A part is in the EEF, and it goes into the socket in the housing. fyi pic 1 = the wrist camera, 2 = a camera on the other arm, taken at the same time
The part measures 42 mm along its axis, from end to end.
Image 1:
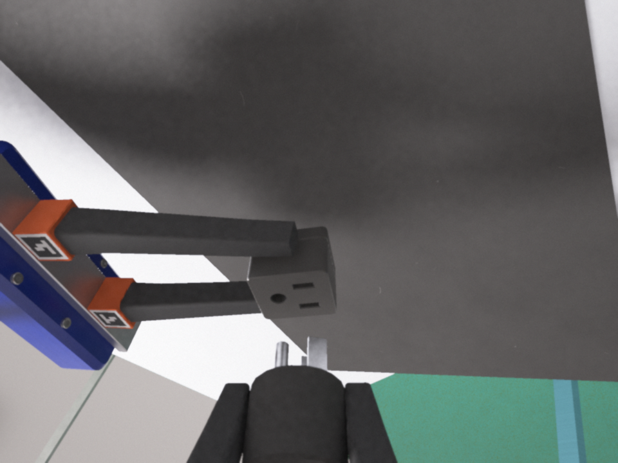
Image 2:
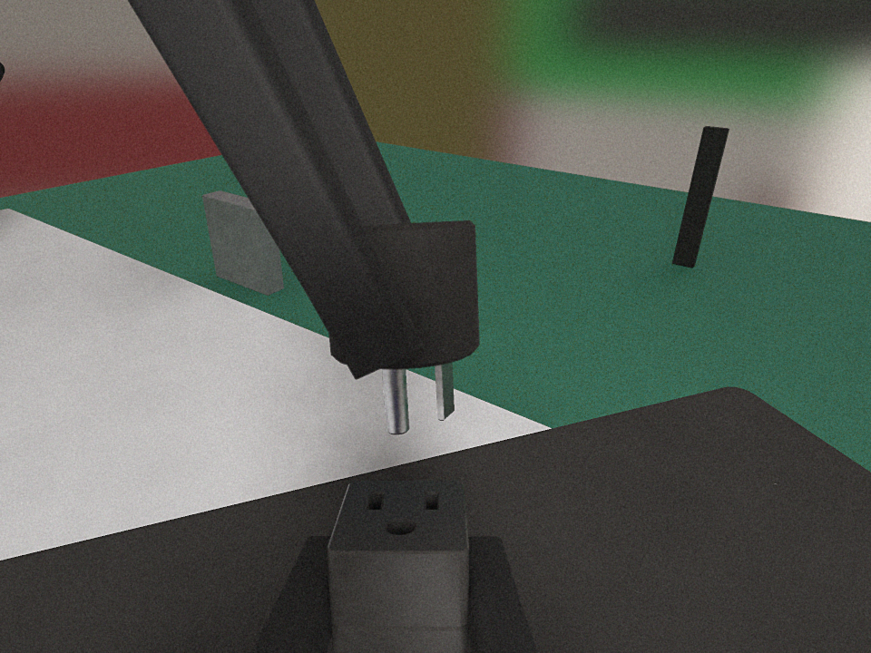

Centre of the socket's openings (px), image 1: [293, 297]
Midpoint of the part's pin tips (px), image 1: [299, 346]
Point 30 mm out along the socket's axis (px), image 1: [289, 370]
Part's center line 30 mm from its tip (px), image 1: [296, 433]
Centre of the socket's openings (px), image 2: [402, 511]
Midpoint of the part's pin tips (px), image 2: [410, 421]
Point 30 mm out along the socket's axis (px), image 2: [399, 380]
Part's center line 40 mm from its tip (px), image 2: [398, 233]
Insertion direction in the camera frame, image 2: [0.01, 0.98, 0.22]
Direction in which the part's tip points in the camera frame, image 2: [0.05, 0.98, 0.20]
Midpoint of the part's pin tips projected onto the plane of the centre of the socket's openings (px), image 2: [411, 506]
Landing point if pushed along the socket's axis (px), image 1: [300, 299]
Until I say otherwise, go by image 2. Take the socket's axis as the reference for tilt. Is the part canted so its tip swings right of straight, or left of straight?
Right
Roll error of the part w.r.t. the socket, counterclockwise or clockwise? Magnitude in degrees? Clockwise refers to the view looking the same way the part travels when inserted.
Clockwise, 22°
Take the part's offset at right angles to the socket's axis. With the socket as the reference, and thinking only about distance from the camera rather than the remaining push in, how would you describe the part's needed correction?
Closer to the camera
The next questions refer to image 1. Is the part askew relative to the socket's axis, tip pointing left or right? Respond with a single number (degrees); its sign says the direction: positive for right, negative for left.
0
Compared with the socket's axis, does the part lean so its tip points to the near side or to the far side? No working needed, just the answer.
Far side
